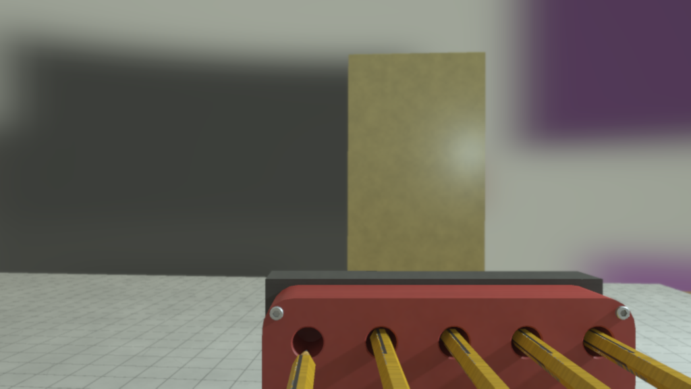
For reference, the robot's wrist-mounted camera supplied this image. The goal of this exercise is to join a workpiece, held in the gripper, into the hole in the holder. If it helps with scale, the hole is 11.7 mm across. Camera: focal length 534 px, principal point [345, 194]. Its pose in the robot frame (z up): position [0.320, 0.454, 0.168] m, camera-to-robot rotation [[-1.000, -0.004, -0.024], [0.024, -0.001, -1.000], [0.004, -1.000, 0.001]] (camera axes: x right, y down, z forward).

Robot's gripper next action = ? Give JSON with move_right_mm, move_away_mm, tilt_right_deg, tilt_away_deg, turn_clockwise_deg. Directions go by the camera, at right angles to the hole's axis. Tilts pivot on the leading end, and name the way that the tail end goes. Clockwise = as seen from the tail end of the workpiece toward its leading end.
{"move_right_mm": 0.1, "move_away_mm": -0.8, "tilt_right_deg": 0, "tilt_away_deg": 0, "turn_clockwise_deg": 0}
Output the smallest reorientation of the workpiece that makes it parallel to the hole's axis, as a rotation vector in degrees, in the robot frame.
[0, 0, 0]
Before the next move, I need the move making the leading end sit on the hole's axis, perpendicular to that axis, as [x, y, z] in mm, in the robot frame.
[-0.2, 0.0, 0.7]
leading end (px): [306, 351]
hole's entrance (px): [307, 342]
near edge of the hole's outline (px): [310, 327]
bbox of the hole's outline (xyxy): [292, 327, 323, 358]
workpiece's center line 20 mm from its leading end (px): [303, 369]
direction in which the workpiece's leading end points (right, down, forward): [-0.02, 0.00, 1.00]
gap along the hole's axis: 8.2 mm
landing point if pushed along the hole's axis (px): [307, 344]
